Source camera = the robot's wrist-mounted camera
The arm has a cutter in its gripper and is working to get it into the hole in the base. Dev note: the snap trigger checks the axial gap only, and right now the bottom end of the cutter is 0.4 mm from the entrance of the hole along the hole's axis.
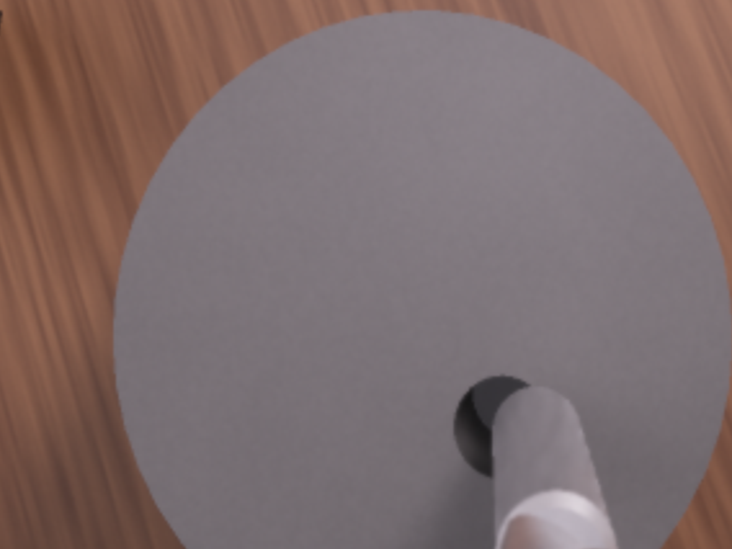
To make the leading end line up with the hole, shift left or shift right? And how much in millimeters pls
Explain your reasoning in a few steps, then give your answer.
Leading end at [536, 431], hole at [502, 427]
Gap along the axis ≈ 0.4 mm
Pushed straight in, it lands at [536, 430]
Its miss has a component of 34.2 px right
Scale that way ≈ 10.62 px/mm
Offset = 34.2 / 10.62 = 3.2 mm
=> left, 3.2 mm

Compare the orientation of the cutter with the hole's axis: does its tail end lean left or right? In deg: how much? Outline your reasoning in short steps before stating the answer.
Leading end at [536, 431]
30 mm back along its center line: [550, 515]
If it were straight, that would be at [520, 495]
The difference has a component of 29.1 px right
At about 13.32 px/mm, that's 29.1 / 13.32 = 2.2 mm
Its tail end leans asin(2.2 / 30) = 4° that way, so its leading end points left
=> right, 4°

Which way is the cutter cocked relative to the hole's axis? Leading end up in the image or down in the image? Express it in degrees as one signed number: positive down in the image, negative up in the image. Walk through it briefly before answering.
Leading end at [536, 431]
30 mm back along its center line: [550, 515]
If it were straight, that would be at [520, 495]
The difference has a component of 19.3 px down in the image
At about 14.34 px/mm, that's 19.3 / 14.34 = 1.3 mm
Its tail end leans asin(1.3 / 30) = 2° that way, so its leading end points up in the image
=> -2

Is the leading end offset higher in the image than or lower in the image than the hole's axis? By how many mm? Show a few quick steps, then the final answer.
Leading end at [536, 431], hole at [502, 427]
Gap along the axis ≈ 0.4 mm
Pushed straight in, it lands at [536, 430]
Its miss has a component of 2.9 px down in the image
Scale that way ≈ 11.32 px/mm
Offset = 2.9 / 11.32 = 0.3 mm
=> lower, 0.3 mm

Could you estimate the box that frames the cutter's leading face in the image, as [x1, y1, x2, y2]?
[501, 394, 571, 468]

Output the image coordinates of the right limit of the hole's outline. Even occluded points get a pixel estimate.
[551, 427]
